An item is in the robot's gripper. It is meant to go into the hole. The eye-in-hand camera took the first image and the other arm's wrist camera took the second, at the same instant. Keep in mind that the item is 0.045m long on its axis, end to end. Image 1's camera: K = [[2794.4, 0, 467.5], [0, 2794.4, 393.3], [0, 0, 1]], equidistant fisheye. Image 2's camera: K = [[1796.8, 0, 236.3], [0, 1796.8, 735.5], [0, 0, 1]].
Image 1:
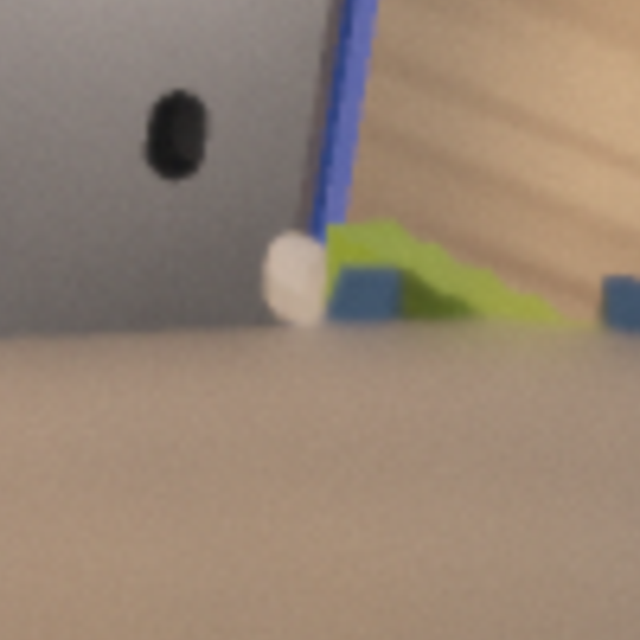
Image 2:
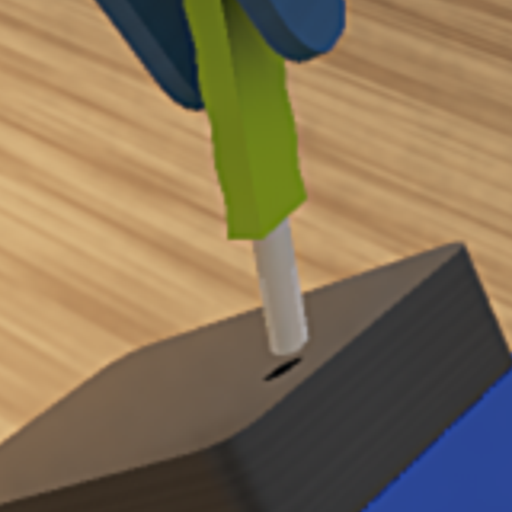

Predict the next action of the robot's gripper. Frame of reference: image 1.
Tilt the item's back end 20 deg to the left and 3 deg toward the top of the picture, pivoting on its tip. Roll it 7 deg clockwise, as seen from its back end. Shift the item 7 mm to the left and 8 mm toward the top of the picture. Then push it straight in.
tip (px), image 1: (291, 274)
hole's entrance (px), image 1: (176, 135)
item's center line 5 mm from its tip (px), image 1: (315, 290)
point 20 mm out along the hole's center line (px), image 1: (128, 163)
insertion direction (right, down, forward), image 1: [0.02, -0.16, 0.99]
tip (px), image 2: (289, 344)
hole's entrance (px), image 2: (283, 369)
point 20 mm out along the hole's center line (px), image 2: (198, 193)
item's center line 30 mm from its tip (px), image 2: (237, 39)
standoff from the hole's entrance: 4 mm
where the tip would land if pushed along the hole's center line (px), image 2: (306, 379)
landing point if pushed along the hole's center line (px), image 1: (296, 266)
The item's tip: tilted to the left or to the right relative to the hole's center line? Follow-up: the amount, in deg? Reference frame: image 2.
left, 15 deg
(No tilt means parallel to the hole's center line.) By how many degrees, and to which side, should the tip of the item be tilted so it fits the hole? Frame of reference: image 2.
15° to the right
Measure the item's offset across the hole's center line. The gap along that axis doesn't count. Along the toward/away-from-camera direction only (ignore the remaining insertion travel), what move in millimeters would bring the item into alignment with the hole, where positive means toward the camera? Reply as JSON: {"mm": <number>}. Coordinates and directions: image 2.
{"mm": -10}
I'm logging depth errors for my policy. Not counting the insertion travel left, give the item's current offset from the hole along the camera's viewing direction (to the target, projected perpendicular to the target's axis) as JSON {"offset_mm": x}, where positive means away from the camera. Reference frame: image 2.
{"offset_mm": -10}
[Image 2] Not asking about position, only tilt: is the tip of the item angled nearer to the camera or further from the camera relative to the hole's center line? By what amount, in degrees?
further, 14 deg
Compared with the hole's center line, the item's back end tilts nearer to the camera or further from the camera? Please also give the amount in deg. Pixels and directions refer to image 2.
nearer, 14 deg
